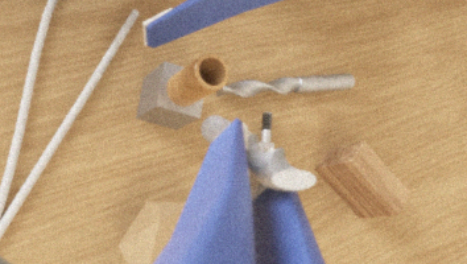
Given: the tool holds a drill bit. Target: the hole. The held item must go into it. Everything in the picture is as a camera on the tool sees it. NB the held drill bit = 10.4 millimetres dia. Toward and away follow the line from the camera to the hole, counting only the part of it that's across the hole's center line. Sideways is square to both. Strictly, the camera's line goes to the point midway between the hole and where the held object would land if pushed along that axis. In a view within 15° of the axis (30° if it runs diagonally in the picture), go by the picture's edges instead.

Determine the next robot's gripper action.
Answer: Tilt the drill bit's rear end 9° up in the image and 22° farther from the camera, pivoting on its leading end. Move the drill bit 20.8 mm up in the image and 26.9 mm farther from the camera. Then push it straight in.
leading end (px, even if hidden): [214, 128]
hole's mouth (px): [212, 71]
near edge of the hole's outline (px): [201, 77]
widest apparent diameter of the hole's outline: 30 px
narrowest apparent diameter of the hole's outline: 25 px
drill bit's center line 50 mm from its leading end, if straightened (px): [286, 97]
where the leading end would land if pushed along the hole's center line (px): [186, 140]
